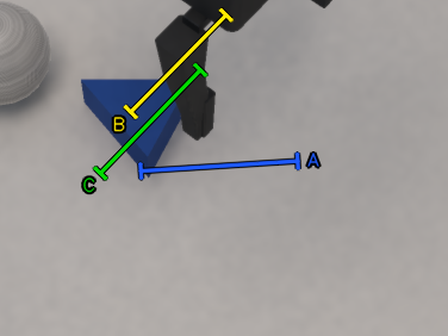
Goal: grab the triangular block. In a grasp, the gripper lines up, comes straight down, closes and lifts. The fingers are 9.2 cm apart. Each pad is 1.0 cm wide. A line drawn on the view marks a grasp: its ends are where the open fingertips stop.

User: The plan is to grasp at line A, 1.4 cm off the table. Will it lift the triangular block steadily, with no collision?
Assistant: No
